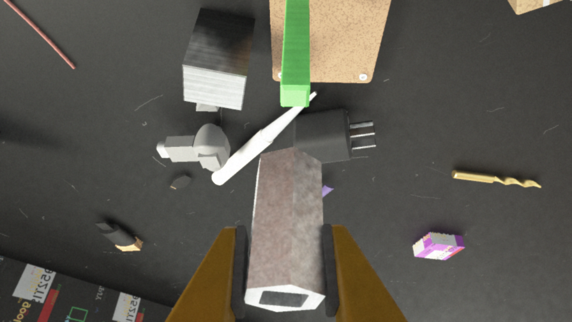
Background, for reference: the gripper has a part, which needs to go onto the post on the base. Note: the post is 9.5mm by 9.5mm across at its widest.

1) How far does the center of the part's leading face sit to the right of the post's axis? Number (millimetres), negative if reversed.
-1.4

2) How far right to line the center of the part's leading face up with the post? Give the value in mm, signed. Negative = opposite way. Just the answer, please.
1.4

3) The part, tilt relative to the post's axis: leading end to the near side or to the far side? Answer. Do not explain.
far side

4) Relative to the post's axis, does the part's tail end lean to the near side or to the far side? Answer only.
near side

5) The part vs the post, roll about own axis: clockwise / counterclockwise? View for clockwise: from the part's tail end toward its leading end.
clockwise

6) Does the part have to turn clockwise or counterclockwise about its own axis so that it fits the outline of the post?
counterclockwise

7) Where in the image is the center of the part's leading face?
x=288, y=167

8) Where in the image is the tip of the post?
x=295, y=98

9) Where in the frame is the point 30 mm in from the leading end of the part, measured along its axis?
x=284, y=272

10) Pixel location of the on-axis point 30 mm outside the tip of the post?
x=293, y=175

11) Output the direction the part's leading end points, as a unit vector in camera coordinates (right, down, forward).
[0.04, -0.78, 0.62]

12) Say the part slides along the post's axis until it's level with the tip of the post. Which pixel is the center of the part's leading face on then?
x=290, y=99
